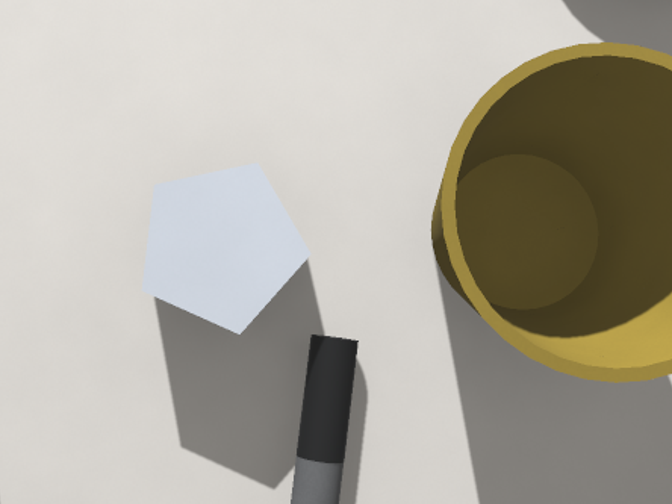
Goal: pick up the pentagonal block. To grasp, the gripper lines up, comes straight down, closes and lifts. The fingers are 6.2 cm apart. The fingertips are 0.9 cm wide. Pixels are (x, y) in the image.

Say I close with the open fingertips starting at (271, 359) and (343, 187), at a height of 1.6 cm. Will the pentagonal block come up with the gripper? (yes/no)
no
